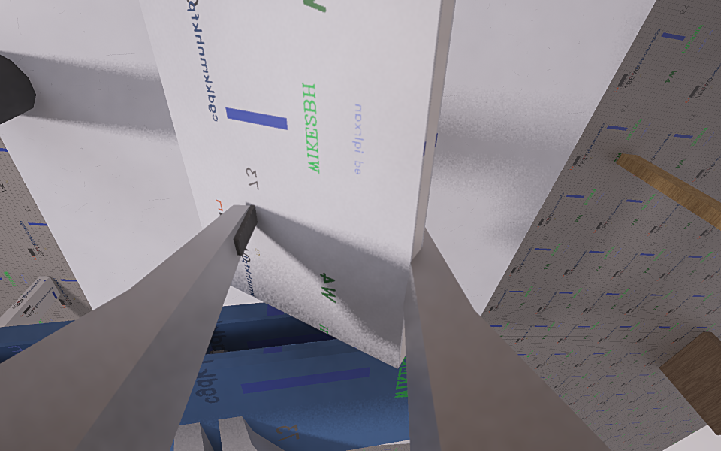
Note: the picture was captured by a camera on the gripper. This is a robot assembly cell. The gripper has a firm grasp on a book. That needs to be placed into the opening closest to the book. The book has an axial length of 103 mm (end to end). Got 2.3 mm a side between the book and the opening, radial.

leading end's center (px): (301, 310)
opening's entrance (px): (318, 325)
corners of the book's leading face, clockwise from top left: (215, 278), (231, 267), (408, 349), (397, 368)
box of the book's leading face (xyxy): [215, 267, 408, 368]
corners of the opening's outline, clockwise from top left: (203, 324), (419, 302), (429, 326), (195, 354)
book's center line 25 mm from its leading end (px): (294, 249)
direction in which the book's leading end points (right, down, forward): [-0.02, 0.85, 0.52]
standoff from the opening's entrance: 0.010 m
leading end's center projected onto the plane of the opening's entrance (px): (302, 328)

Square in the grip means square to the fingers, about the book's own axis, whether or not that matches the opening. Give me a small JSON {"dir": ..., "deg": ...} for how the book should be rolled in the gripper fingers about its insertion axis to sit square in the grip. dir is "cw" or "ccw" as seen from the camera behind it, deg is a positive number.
{"dir": "ccw", "deg": 28}

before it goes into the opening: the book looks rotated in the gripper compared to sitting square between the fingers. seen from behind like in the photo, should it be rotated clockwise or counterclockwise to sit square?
counterclockwise

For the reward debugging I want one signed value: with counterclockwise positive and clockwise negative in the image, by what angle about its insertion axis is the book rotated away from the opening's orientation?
-40°

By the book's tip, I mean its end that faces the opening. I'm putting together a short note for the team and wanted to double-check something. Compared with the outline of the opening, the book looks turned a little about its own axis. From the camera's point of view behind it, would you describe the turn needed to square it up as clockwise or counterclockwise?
Counterclockwise

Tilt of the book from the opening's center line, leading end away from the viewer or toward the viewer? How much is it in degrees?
4° toward

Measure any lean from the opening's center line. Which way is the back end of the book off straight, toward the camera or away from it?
Away from the camera, by 4°.
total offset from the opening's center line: 0.005 m
